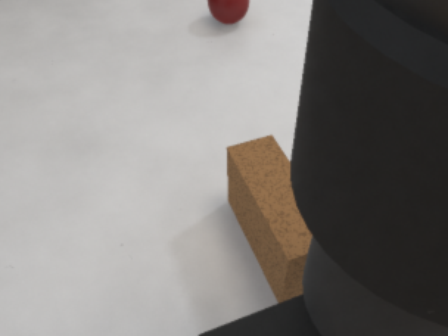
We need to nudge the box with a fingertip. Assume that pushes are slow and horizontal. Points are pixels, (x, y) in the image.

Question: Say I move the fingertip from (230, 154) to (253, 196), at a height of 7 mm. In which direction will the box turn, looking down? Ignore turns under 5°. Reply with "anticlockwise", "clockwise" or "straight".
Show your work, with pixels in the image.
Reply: In the image, it goes mostly down.
The center of mass is at (276, 217). Projected to the push's height, it's at (273, 235).
The push's line passes through the center of mass.
Pushing down, through the center of mass, slides it with almost no turn.
Answer: straight
